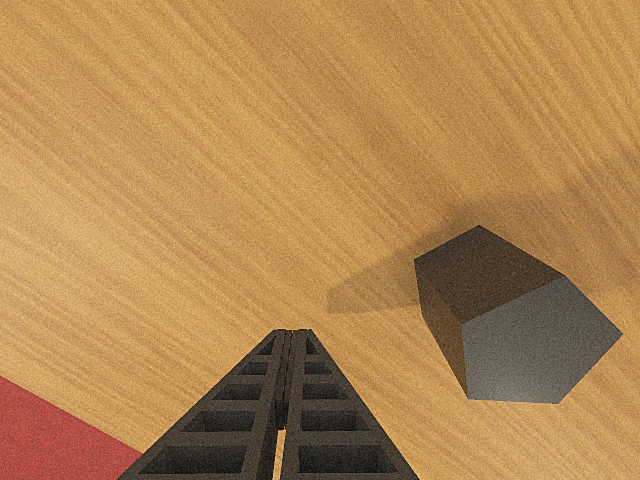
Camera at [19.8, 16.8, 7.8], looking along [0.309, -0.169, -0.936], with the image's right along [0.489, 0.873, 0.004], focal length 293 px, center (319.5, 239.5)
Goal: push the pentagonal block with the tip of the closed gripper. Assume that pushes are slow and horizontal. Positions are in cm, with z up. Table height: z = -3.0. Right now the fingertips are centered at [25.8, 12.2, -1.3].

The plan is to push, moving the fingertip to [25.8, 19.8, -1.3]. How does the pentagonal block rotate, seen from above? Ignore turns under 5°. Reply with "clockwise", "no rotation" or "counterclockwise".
clockwise
